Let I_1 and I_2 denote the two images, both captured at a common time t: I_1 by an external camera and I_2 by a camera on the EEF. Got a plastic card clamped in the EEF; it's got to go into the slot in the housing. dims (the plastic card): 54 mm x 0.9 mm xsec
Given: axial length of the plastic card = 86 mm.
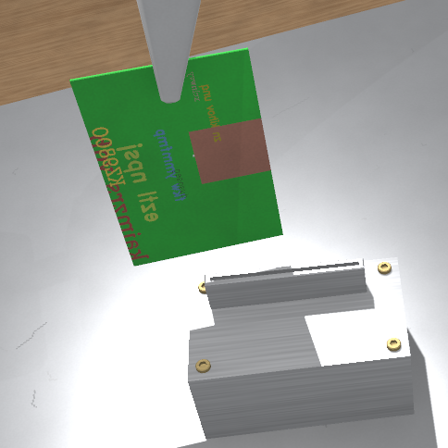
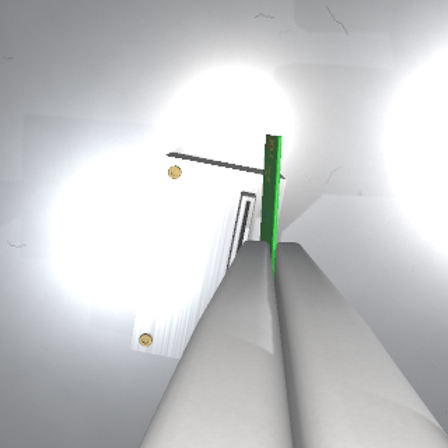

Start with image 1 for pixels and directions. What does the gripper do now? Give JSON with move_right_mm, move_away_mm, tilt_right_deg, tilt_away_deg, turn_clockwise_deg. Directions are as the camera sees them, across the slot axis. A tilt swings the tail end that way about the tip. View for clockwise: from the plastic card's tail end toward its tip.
{"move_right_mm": 24.8, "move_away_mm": -9.0, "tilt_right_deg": 0, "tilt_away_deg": 1, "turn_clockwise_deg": 8}
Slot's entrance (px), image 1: (284, 271)
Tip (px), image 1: (209, 249)
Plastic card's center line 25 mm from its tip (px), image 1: (196, 202)
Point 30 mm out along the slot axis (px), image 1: (274, 214)
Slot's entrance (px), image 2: (234, 273)
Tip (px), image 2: (262, 211)
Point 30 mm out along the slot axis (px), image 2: (234, 293)
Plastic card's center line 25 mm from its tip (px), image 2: (264, 221)
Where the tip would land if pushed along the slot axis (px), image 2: (261, 207)
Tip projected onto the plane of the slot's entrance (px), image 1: (214, 268)
